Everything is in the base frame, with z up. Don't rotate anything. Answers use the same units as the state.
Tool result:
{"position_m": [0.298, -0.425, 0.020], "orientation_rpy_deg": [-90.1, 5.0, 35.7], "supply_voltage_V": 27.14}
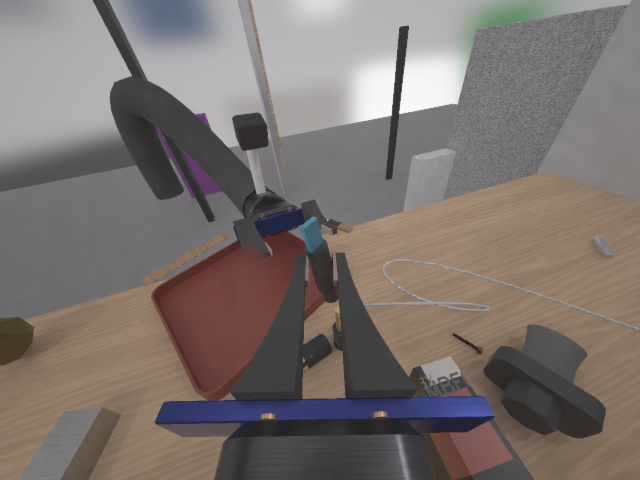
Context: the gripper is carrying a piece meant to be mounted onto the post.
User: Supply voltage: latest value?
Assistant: 27.14 V
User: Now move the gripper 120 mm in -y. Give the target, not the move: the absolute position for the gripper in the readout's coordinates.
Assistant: [0.298, -0.545, 0.020]
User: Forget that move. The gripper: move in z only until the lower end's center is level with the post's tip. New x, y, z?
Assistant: [0.298, -0.425, -0.009]
